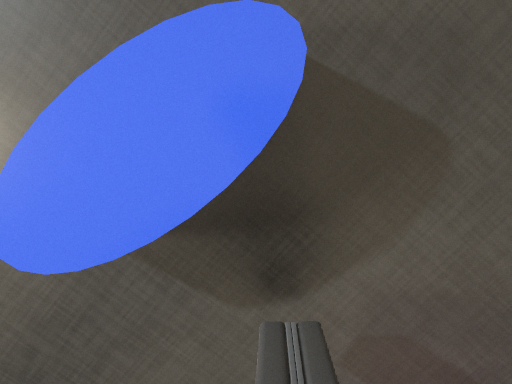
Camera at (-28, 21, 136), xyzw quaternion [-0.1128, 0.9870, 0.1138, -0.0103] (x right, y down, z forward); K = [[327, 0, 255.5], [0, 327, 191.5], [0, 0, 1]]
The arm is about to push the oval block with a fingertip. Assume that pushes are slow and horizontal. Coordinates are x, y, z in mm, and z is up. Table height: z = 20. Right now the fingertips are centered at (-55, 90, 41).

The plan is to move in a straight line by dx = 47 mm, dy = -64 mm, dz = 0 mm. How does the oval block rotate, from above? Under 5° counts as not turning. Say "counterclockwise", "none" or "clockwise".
counterclockwise
